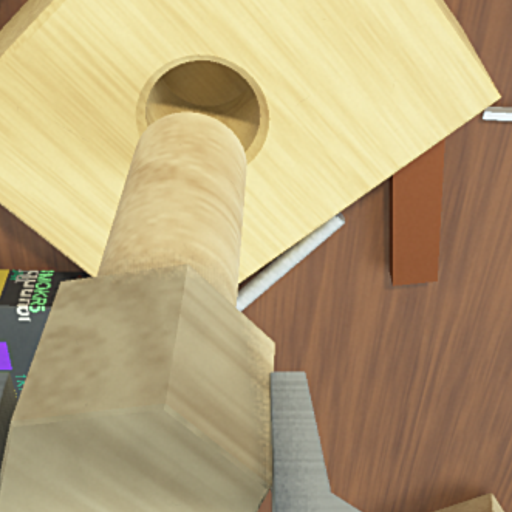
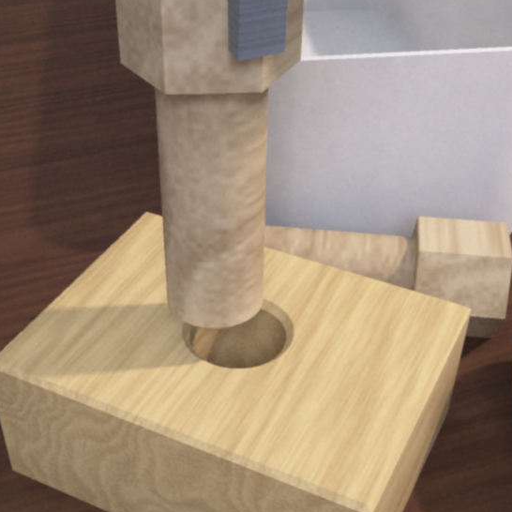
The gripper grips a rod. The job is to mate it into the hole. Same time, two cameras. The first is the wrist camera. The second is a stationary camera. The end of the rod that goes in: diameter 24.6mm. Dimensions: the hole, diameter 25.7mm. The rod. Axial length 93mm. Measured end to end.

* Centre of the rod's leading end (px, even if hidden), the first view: [191, 161]
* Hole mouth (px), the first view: [202, 120]
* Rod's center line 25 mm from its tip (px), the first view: [179, 223]
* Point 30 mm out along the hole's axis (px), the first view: [197, 191]
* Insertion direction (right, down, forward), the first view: [-0.01, -0.68, 0.74]
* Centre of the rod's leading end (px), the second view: [215, 304]
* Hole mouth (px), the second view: [238, 329]
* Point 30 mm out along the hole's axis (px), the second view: [238, 236]
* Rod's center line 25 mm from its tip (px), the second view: [213, 221]
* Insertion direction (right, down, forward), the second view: [0.00, 0.75, 0.66]
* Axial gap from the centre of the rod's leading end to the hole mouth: 8.4 mm
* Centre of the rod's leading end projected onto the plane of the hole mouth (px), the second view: [215, 329]
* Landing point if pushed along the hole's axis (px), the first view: [192, 143]
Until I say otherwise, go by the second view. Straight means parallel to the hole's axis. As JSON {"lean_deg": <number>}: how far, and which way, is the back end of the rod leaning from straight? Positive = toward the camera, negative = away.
{"lean_deg": -2.9}
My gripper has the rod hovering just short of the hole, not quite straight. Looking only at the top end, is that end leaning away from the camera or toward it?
Away from the camera.
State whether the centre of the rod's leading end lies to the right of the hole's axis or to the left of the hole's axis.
Left
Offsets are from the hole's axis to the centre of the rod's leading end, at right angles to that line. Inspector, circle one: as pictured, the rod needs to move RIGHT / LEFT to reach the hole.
Right
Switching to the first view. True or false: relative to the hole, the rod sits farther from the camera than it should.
True
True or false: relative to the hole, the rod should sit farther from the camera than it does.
False
